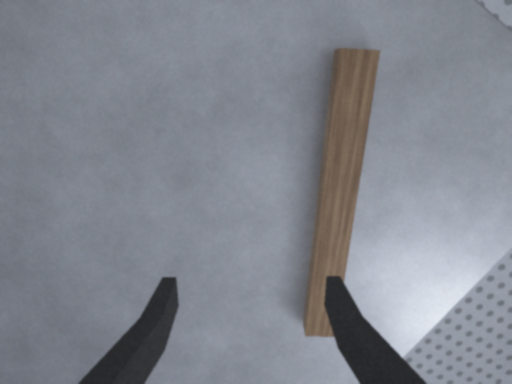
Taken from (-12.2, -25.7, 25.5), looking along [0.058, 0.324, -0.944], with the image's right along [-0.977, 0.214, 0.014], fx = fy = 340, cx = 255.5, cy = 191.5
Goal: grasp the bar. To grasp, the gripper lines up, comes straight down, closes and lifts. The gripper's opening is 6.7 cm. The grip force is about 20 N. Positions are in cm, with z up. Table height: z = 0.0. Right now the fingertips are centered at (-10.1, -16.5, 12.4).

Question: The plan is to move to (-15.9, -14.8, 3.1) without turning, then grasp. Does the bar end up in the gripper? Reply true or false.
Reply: false

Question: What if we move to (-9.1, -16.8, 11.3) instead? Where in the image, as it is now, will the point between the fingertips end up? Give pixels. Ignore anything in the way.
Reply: (230, 277)

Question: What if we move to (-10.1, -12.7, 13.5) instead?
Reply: (270, 375)

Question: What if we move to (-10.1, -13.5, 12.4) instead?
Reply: (264, 343)

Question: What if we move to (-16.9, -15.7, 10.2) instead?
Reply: (384, 254)
